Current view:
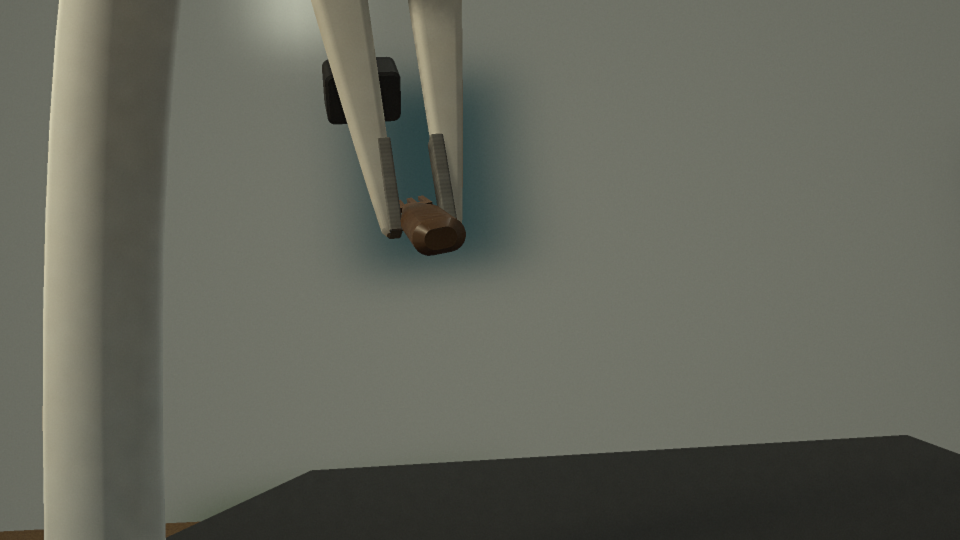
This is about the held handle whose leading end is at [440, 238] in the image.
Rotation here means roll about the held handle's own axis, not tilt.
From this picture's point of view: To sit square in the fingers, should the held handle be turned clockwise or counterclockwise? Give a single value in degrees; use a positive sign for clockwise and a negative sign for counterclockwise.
6.2
